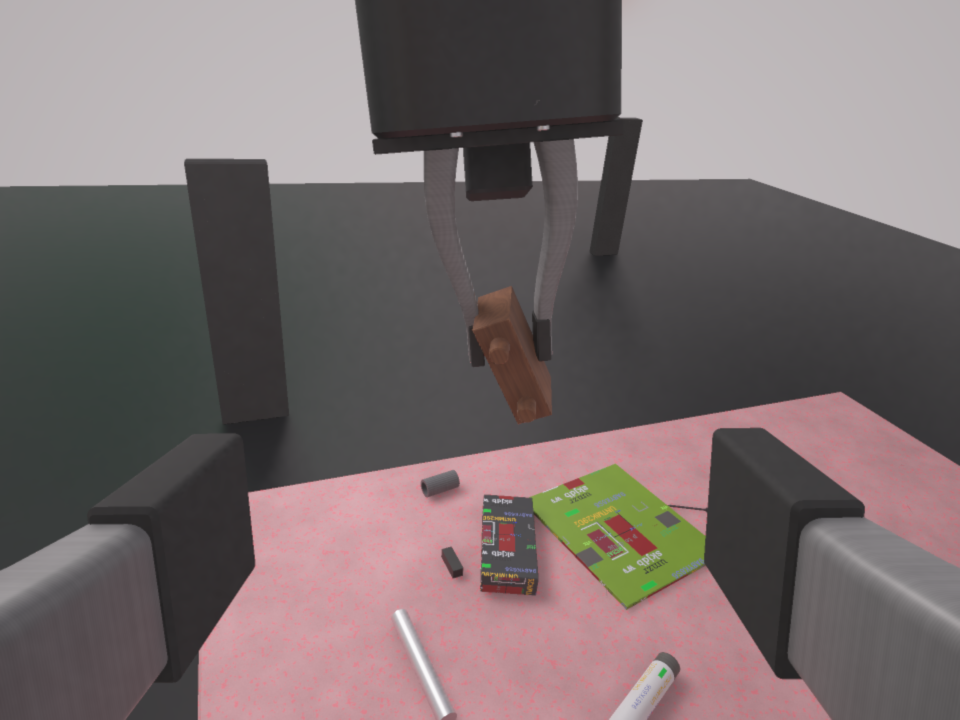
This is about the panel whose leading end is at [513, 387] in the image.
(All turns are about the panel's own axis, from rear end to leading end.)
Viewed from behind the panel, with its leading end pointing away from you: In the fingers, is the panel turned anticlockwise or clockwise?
clockwise
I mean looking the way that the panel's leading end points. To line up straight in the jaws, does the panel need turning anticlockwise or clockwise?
anticlockwise
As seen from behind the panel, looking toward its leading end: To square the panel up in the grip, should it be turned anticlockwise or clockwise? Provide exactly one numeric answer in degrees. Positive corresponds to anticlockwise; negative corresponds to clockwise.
19
